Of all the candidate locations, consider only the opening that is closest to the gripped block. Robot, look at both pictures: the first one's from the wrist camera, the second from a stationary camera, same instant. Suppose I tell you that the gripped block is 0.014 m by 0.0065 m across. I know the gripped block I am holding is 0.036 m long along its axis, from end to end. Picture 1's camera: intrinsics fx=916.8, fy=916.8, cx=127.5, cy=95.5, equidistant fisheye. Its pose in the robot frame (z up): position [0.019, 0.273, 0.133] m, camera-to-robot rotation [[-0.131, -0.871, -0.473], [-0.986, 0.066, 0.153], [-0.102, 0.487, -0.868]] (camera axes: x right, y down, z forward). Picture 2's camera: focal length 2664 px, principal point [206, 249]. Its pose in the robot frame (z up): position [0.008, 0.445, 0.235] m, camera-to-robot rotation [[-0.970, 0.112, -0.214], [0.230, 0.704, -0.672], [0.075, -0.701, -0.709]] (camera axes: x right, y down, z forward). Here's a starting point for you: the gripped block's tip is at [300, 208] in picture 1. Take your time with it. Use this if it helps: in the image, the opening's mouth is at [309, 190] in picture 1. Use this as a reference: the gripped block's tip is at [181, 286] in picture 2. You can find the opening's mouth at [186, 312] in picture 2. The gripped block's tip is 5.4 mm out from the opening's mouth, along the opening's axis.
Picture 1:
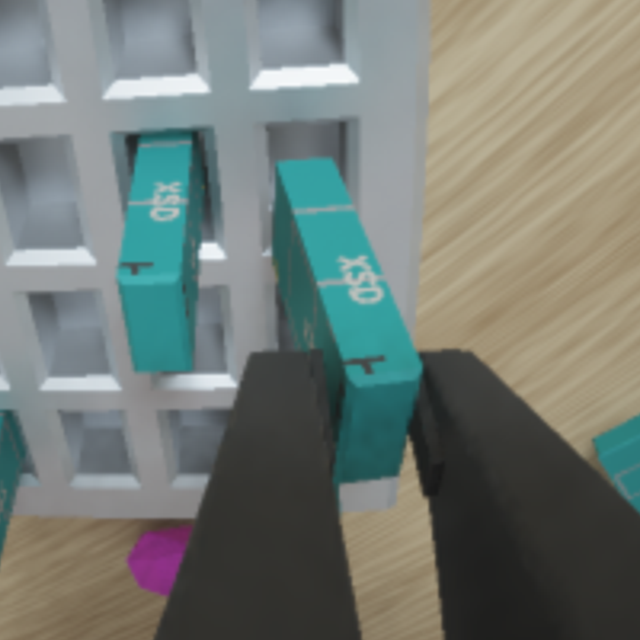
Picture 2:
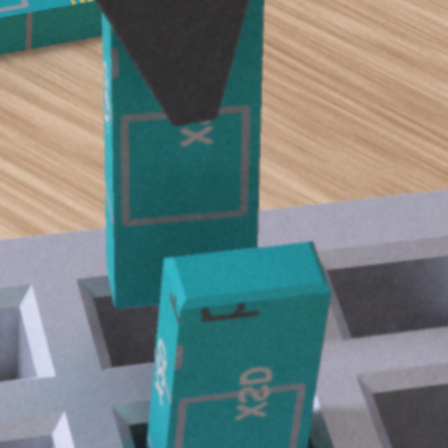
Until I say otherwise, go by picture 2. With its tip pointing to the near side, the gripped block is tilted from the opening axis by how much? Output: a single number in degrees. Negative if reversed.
+7
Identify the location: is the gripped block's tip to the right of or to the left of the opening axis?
Left
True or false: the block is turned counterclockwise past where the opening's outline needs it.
False
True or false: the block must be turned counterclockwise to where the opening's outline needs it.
True
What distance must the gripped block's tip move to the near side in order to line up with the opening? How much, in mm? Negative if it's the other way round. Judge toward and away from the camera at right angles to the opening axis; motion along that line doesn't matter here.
-2
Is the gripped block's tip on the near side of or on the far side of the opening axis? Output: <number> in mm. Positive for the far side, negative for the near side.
-2
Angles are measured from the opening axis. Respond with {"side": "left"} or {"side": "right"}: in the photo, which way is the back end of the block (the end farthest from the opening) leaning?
{"side": "left"}
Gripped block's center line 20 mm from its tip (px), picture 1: [338, 317]
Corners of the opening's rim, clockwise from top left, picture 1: [266, 133], [347, 127], [348, 242], [273, 246]
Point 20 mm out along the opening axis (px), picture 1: [320, 298]
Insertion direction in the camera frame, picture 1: [0.10, -0.49, 0.87]
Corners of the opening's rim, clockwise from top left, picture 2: [93, 287], [257, 268], [281, 337], [113, 357]
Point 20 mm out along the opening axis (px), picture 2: [201, 168]
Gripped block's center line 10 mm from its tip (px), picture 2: [181, 205]
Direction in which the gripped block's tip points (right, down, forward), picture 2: [-0.01, 0.79, 0.61]
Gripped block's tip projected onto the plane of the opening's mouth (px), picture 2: [177, 323]
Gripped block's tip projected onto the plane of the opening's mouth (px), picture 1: [297, 182]
